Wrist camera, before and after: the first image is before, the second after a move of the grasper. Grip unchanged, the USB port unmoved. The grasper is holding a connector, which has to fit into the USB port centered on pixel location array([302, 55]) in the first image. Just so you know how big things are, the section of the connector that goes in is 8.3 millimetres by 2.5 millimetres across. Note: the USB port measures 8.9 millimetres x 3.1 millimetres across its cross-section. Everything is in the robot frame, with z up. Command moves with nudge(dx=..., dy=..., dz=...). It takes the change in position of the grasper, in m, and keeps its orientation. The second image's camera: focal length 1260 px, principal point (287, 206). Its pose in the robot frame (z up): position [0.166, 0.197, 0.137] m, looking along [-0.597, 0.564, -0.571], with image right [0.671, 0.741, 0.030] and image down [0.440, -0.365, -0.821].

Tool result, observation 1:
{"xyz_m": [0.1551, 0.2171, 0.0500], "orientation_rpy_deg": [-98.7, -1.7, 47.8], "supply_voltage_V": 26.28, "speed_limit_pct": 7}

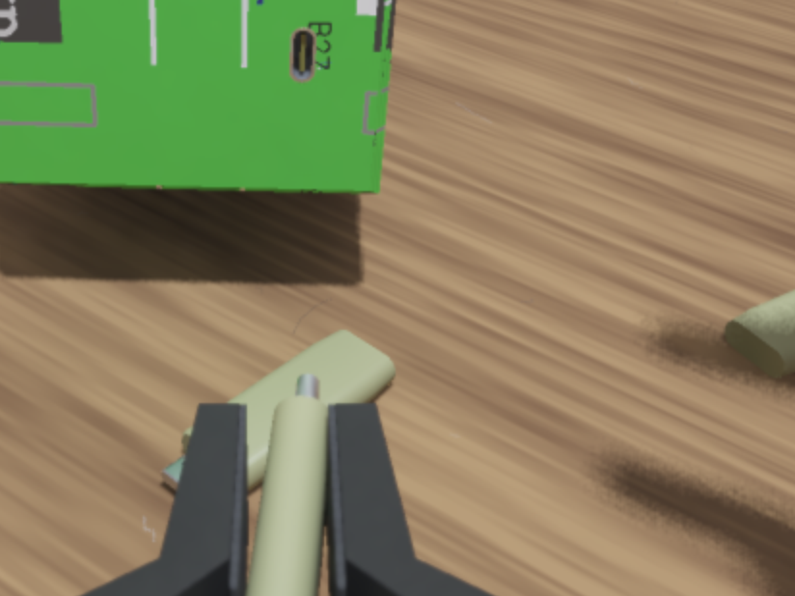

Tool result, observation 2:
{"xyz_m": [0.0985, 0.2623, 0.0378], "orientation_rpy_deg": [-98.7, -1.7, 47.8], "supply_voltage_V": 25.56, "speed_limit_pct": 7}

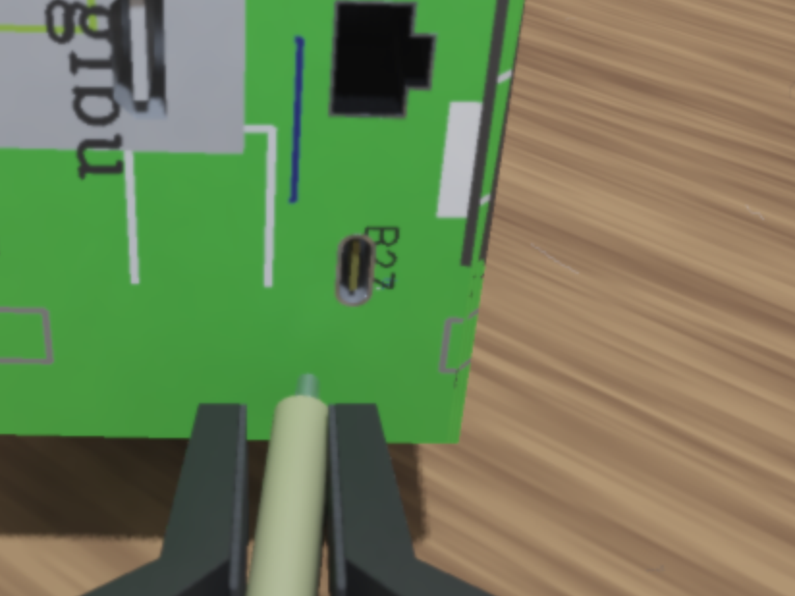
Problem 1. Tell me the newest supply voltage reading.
25.56 V
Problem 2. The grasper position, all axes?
[0.0985, 0.2623, 0.0378]
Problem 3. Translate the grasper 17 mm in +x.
nudge(dx=0.0170, dy=0.0000, dz=0.0000)
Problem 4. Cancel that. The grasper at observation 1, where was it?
[0.1551, 0.2171, 0.0500]
